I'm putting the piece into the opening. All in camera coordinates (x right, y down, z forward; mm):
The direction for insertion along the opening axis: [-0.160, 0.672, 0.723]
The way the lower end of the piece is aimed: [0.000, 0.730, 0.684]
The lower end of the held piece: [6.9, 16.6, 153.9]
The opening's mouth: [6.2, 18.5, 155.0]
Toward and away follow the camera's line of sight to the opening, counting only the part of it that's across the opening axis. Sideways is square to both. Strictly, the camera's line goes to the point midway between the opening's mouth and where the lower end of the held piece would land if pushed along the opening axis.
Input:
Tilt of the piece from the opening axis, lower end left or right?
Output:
right

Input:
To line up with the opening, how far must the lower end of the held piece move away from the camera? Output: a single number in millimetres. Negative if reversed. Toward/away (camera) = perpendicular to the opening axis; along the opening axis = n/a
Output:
-0.7

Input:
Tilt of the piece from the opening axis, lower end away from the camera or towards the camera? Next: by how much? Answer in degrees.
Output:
towards, 1°

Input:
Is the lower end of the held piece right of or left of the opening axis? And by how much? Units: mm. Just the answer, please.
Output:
right, 0.1 mm
